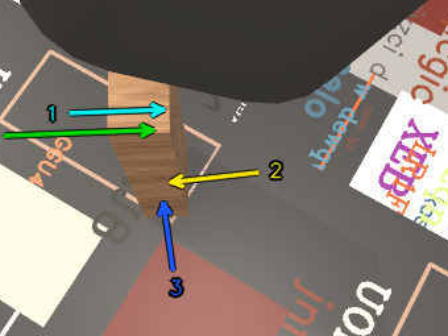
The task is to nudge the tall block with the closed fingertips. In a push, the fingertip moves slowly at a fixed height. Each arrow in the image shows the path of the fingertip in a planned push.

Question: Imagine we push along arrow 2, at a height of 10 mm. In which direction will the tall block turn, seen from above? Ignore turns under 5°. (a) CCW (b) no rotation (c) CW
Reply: c
